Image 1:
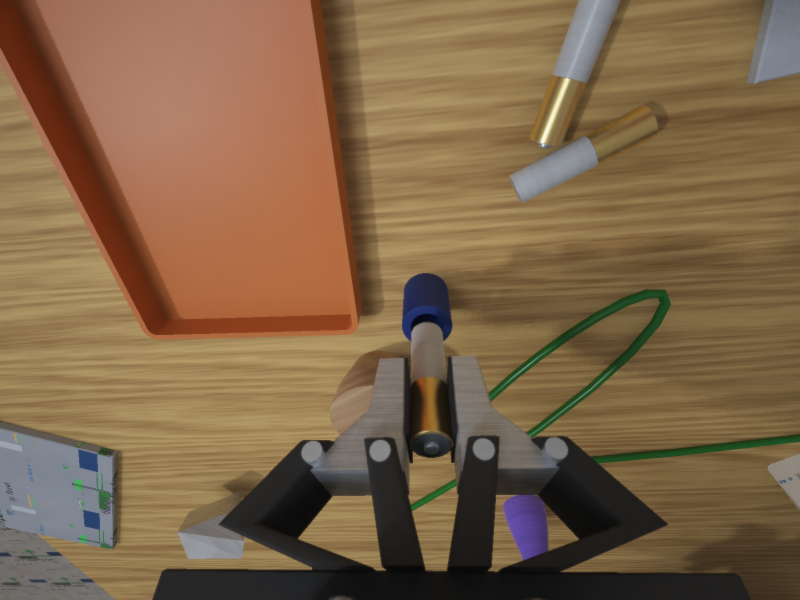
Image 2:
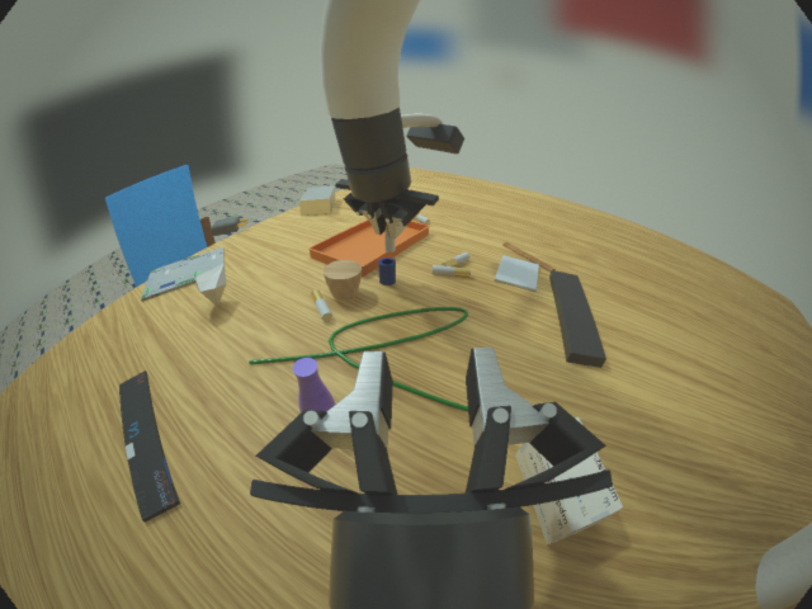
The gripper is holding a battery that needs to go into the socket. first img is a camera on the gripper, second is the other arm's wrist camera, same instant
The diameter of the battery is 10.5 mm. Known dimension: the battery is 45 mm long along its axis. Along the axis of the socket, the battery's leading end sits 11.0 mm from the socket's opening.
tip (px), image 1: [426, 334]
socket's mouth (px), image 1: [427, 327]
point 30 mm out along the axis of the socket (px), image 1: [429, 386]
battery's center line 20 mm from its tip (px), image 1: [428, 375]
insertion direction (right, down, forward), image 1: [0.04, -0.54, 0.84]
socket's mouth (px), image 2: [387, 261]
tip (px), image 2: [390, 250]
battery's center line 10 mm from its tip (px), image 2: [389, 242]
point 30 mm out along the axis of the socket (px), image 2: [387, 235]
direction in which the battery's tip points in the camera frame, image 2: [-0.02, 0.81, 0.59]
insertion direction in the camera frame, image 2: [-0.02, 0.81, 0.59]
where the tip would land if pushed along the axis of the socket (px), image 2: [390, 259]
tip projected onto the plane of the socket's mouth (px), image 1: [426, 315]
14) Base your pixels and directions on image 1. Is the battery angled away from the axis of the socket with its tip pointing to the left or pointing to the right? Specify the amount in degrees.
0 degrees
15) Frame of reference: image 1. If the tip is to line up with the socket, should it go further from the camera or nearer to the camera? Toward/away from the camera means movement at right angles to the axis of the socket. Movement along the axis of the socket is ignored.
further
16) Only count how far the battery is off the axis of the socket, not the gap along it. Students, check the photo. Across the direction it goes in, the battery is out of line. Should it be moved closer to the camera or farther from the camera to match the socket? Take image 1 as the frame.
Farther
